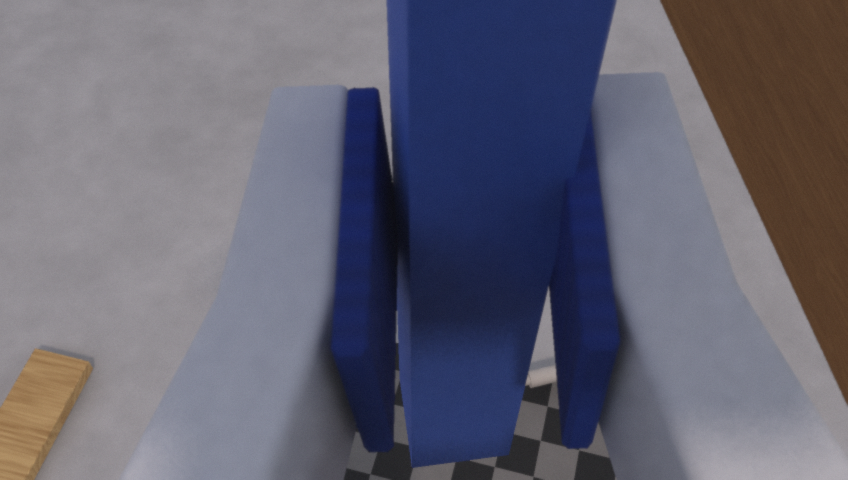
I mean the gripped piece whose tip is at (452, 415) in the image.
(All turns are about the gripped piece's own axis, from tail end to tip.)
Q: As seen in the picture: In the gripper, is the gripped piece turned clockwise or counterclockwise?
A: counterclockwise
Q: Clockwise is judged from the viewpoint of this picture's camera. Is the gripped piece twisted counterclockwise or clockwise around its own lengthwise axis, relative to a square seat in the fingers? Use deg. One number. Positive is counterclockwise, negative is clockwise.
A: 8
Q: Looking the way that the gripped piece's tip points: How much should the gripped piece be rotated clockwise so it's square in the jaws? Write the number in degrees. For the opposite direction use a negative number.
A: 8
